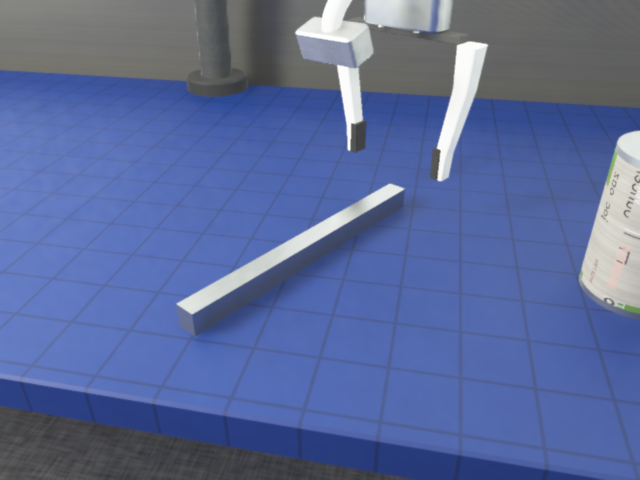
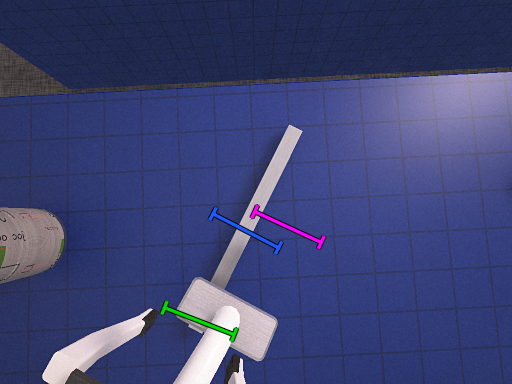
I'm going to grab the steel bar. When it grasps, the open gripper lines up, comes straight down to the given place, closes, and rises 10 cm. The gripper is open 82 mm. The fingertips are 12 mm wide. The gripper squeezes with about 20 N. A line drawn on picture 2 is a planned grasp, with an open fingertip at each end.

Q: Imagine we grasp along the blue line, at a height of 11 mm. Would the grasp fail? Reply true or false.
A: false
